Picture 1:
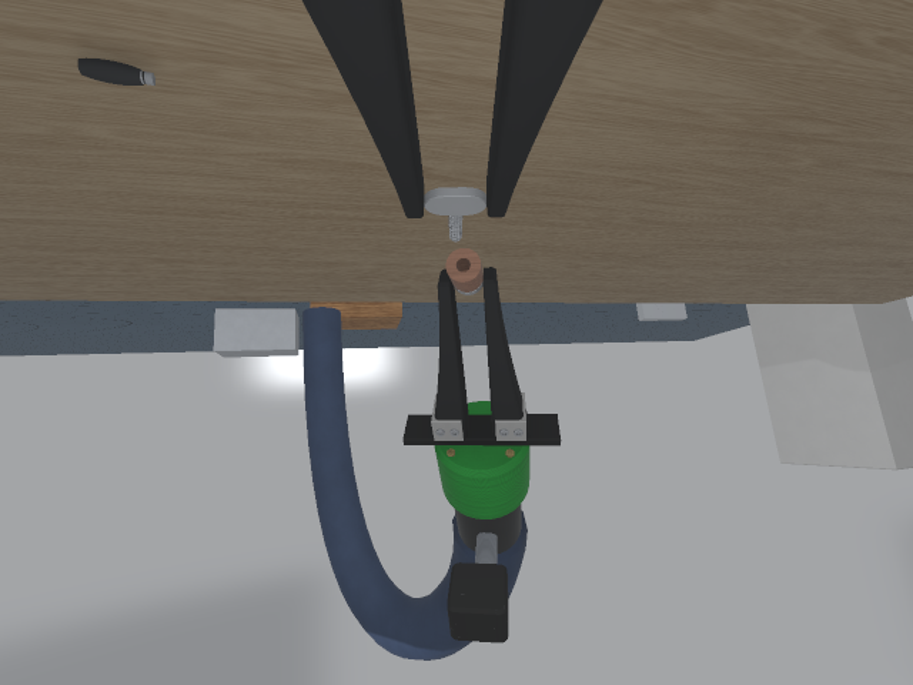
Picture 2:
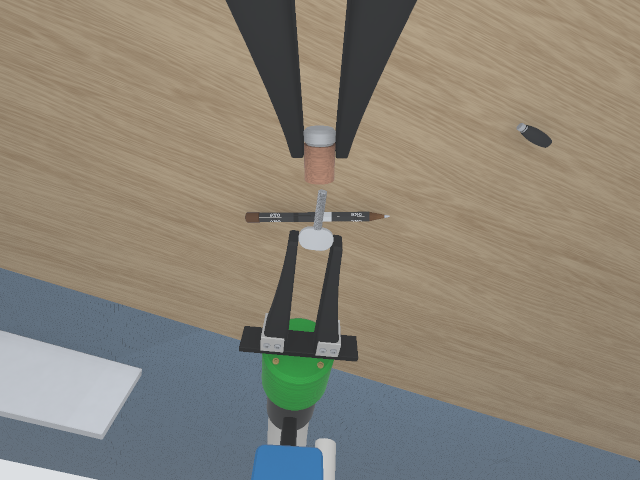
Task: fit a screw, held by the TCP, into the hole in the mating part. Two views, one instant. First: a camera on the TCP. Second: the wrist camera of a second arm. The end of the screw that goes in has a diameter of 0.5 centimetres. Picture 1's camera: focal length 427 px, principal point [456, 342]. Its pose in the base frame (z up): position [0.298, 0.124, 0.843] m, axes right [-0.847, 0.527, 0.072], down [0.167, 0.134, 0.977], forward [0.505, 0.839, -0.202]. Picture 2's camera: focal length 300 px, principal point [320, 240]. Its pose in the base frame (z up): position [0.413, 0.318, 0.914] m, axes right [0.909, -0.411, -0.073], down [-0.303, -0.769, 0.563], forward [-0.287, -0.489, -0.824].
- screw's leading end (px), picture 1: [455, 236]
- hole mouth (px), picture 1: [463, 265]
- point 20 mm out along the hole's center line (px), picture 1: [457, 248]
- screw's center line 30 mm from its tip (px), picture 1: [455, 201]
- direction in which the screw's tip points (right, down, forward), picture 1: [0.00, 0.12, 0.99]
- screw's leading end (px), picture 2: [322, 191]
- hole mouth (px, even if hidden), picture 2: [319, 179]
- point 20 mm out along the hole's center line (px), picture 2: [319, 216]
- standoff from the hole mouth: 9.6 mm
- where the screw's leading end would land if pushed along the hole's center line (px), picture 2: [323, 173]
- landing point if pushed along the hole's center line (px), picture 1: [458, 244]
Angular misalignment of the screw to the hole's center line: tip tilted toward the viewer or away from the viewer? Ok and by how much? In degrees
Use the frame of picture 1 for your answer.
away, 2°
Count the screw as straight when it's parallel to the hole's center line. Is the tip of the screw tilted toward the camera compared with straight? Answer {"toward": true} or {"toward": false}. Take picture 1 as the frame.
{"toward": false}
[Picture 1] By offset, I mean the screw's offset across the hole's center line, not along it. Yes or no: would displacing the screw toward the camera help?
Yes
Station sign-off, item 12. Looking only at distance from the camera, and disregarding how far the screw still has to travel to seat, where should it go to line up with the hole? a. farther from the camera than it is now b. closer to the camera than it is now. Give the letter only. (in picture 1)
b
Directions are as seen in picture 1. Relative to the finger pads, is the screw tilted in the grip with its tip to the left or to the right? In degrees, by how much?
0°
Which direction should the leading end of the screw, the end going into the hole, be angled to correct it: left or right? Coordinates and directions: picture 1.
right
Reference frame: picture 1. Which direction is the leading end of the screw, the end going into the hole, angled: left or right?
left
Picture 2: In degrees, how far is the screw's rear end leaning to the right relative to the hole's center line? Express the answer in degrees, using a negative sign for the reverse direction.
-7
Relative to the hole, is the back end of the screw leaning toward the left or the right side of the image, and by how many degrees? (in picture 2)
Toward the left side, 7 degrees
